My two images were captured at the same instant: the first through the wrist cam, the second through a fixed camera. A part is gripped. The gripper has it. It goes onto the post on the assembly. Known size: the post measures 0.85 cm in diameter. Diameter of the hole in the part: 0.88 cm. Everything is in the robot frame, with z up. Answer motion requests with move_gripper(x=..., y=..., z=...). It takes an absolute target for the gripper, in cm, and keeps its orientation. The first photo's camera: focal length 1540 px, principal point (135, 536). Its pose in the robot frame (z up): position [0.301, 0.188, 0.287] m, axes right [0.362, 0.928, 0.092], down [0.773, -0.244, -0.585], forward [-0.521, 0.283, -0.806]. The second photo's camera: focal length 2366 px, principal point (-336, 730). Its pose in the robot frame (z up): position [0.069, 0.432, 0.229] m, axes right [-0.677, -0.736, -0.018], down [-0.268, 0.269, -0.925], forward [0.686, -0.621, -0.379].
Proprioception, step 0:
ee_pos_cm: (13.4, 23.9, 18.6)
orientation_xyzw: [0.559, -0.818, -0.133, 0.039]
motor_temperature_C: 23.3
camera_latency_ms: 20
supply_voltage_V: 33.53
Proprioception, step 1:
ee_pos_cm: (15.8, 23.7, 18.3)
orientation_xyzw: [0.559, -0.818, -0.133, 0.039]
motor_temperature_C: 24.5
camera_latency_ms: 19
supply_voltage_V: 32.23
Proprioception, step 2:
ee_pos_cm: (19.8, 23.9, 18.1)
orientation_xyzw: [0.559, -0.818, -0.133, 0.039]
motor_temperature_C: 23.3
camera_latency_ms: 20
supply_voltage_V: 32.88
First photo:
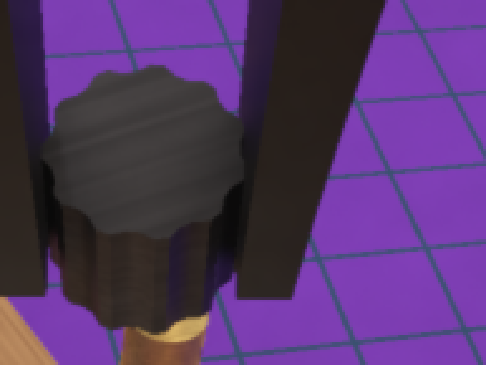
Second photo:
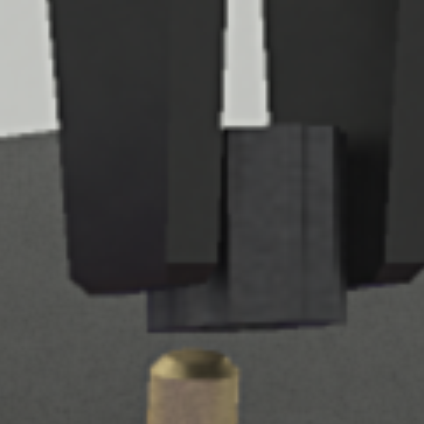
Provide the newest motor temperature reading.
23.3 C
